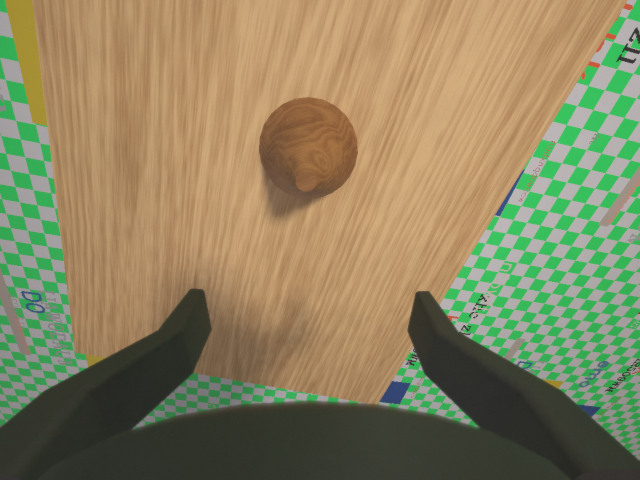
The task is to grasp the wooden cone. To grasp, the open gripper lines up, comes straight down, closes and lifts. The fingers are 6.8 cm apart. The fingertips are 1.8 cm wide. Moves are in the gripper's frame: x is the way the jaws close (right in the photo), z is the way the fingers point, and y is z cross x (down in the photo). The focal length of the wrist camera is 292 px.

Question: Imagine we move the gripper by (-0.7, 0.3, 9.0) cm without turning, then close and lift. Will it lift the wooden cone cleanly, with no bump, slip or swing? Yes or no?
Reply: No

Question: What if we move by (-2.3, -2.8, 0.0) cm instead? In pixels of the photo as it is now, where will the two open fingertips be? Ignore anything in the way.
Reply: (113, 234) and (350, 237)

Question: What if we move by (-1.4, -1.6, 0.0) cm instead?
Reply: (154, 271) and (375, 273)

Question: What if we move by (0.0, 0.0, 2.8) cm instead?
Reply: (230, 265) and (391, 266)

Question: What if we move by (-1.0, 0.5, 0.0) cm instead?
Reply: (181, 323) and (380, 324)
